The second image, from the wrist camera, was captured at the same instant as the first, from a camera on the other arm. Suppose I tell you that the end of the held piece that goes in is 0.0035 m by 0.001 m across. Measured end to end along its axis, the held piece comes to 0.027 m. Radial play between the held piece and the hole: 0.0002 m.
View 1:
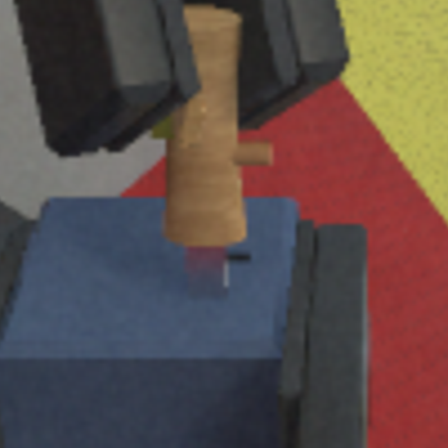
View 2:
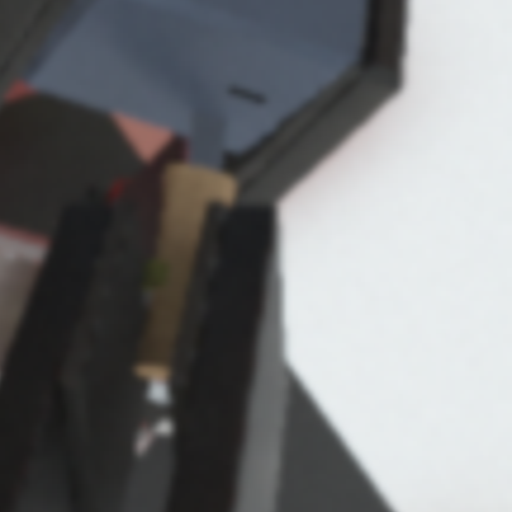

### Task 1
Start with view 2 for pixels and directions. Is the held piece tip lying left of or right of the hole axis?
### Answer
left
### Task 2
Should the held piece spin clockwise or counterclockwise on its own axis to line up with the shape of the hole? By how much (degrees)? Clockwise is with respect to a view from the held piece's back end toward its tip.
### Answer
Hard to tell from this view: probably between 37.0° clockwise and 11.0° counterclockwise. I'd look again from closer, or from another side.
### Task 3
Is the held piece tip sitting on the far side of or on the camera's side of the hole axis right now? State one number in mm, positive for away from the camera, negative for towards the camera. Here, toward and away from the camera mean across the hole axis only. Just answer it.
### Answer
+6
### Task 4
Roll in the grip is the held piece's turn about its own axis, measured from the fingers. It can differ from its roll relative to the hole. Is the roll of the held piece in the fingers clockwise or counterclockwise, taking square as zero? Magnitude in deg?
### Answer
Unclear from this view: probably between 68.0° clockwise and 20.0° clockwise. A closer look or another angle would help.
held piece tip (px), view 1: [208, 295]
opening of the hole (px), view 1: [228, 257]
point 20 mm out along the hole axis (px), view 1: [215, 64]
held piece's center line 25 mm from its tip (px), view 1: [196, 44]
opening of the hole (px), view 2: [247, 95]
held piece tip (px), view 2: [209, 116]
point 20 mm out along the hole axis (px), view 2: [215, 284]
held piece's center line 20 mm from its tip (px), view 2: [182, 303]
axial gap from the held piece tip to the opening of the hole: 0 mm
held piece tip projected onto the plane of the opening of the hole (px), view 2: [210, 114]
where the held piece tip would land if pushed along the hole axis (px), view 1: [208, 297]
